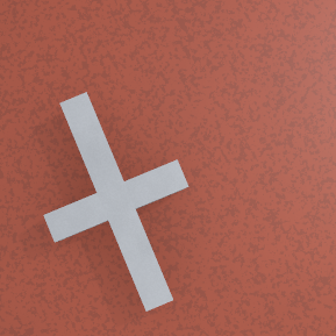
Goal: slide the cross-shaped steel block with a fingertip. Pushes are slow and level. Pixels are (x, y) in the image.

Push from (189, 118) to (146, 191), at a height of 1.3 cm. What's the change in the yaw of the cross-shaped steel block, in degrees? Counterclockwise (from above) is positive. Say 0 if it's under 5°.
-19

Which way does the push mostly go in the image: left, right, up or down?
down
